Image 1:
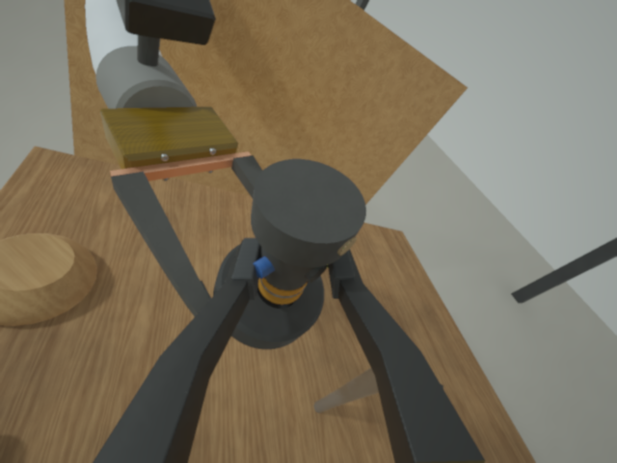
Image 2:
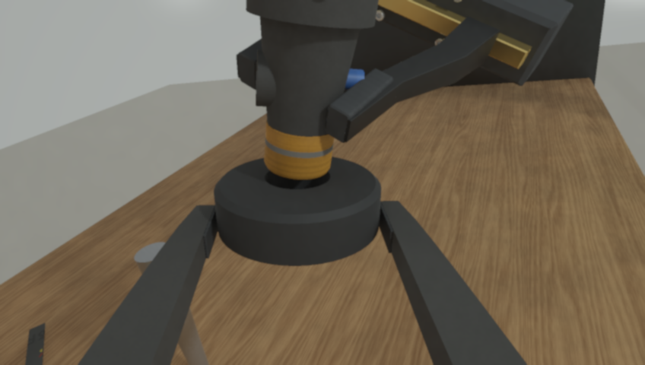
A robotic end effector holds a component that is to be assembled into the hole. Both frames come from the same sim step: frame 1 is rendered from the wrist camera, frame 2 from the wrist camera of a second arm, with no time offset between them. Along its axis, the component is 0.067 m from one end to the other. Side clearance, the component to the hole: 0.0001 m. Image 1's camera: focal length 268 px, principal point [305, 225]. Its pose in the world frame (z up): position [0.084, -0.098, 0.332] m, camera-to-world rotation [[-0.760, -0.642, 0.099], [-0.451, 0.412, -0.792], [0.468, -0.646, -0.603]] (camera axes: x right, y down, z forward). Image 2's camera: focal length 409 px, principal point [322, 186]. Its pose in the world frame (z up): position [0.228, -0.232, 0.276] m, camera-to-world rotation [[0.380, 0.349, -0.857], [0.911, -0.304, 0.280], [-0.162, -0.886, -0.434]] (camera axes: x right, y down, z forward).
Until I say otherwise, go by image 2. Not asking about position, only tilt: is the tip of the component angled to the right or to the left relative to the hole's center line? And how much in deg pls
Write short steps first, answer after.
Tip at [297, 164]
50 mm back along its center line: [310, 24]
If it were straight, that would be at [294, 22]
The difference has a component of 16.0 px to the right
At about 3.08 px/mm, that's 16.0 / 3.08 = 5.2 mm
Its rear end leans asin(5.2 / 50) = 6° that way, so its tip points to the left
So: 6 degrees left
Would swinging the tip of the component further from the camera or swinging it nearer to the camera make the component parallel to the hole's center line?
Nearer
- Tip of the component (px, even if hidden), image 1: [281, 282]
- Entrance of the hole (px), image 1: [278, 286]
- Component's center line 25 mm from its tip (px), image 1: [289, 258]
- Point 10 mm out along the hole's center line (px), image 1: [284, 278]
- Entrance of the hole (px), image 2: [297, 176]
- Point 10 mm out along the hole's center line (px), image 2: [297, 151]
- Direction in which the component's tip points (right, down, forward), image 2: [-0.11, 0.87, 0.48]
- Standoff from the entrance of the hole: 4.6 mm
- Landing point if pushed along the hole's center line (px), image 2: [297, 176]
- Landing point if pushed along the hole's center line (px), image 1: [278, 286]
